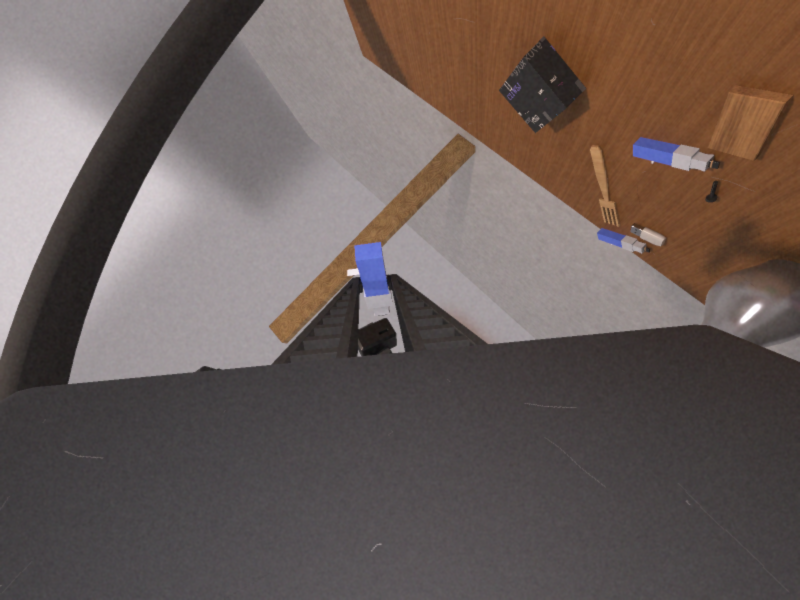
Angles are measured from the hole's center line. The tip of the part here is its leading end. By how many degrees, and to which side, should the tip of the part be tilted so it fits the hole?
4° to the left

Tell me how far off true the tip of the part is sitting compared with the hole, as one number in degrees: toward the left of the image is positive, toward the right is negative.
-4°

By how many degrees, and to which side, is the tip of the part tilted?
4° to the right

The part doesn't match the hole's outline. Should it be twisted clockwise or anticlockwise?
anticlockwise

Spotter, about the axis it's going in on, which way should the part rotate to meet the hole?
Counterclockwise

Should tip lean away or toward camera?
toward

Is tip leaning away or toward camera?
away
